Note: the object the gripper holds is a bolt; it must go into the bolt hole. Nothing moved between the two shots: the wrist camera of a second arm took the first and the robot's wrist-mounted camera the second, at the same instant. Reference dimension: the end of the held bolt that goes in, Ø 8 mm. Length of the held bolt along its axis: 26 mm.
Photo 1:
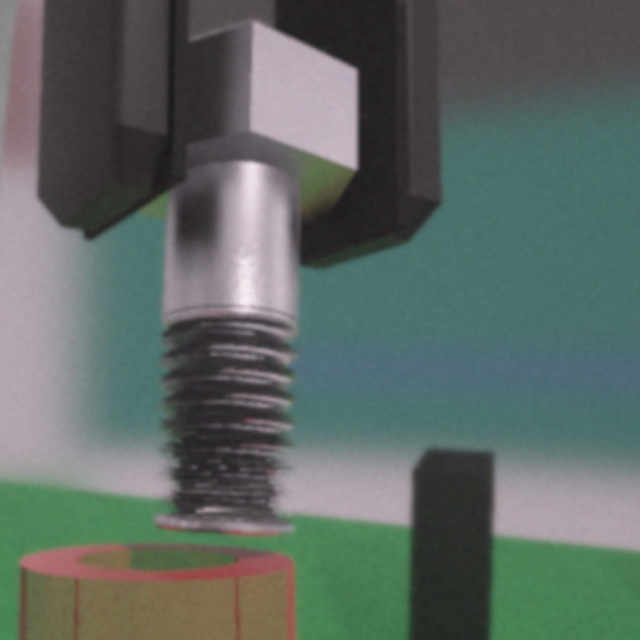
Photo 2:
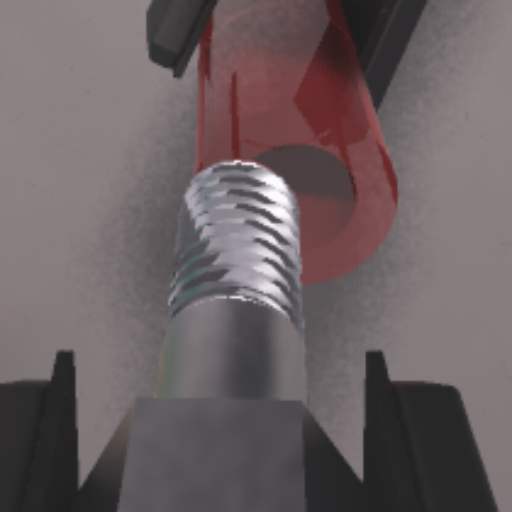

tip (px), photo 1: [222, 530]
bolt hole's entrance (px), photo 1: [157, 558]
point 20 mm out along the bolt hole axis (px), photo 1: [157, 191]
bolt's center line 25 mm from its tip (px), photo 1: [236, 108]
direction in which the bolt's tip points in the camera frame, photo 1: [-0.05, 0.99, -0.16]
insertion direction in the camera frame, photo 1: [0.00, 0.99, -0.12]
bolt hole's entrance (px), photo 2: [295, 198]
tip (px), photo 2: [239, 207]
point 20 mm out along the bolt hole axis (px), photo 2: [336, 494]
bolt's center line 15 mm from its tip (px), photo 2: [230, 416]
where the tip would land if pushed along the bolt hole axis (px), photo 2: [239, 194]
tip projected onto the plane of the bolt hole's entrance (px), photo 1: [222, 554]
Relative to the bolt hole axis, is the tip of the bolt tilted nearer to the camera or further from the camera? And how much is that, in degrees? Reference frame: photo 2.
0°
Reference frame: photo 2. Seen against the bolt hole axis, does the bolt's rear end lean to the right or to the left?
left
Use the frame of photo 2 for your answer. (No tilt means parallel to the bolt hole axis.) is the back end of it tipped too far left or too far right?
left
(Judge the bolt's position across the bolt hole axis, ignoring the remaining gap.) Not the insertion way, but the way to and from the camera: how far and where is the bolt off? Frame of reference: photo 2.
0.6 mm too close to the camera
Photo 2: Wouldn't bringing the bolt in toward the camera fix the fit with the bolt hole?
No
